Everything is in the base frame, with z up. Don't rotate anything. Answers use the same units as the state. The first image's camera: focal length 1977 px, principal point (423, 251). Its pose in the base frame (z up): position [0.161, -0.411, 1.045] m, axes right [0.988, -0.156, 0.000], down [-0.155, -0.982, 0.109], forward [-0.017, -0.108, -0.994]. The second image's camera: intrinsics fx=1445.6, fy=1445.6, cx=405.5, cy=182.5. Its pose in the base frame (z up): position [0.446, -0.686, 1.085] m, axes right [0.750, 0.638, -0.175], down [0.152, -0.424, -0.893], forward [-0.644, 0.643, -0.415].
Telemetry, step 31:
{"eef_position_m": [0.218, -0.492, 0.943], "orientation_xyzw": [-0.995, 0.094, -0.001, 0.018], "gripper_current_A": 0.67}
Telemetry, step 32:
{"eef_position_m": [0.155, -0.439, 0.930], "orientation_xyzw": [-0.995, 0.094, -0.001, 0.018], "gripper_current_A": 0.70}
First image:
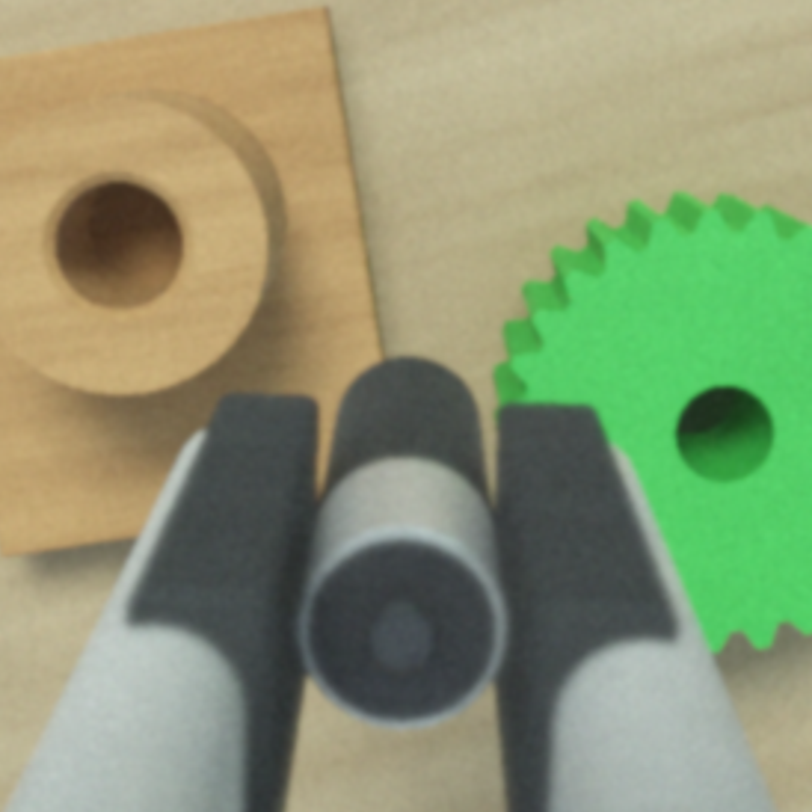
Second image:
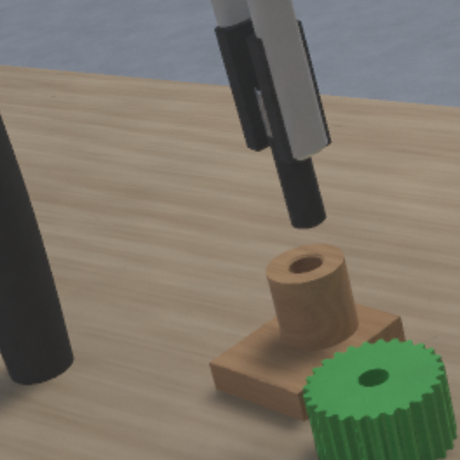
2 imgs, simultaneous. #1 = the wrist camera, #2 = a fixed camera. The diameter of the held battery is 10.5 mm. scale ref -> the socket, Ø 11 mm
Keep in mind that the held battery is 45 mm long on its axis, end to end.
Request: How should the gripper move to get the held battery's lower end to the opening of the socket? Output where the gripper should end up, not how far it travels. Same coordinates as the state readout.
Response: [0.132, -0.425, 0.904]
